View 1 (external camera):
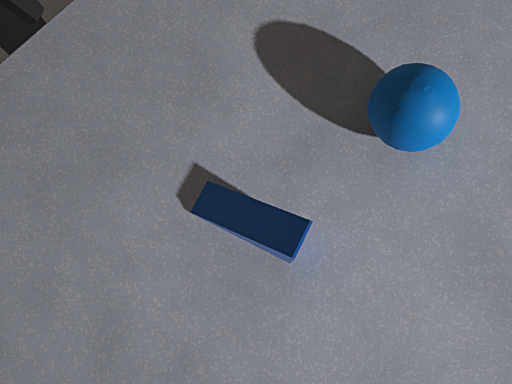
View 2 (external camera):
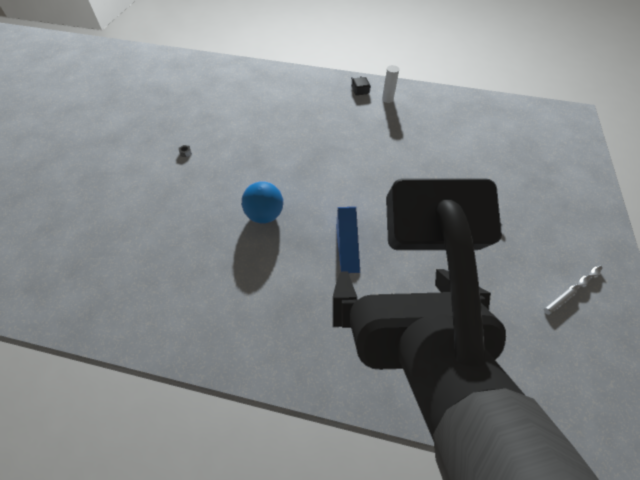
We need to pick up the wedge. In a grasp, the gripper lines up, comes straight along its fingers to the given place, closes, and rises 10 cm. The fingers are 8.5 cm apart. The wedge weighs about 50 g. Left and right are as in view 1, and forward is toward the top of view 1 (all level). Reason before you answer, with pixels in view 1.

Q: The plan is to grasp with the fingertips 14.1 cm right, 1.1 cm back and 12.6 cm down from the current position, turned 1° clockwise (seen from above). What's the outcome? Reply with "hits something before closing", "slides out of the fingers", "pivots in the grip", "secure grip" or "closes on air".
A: Open fingertips: (245, 230) and (301, 130)
Their height above the table: 1.1 cm
Way in: a finger hits the wedge at (223, 217).
Answer: hits something before closing
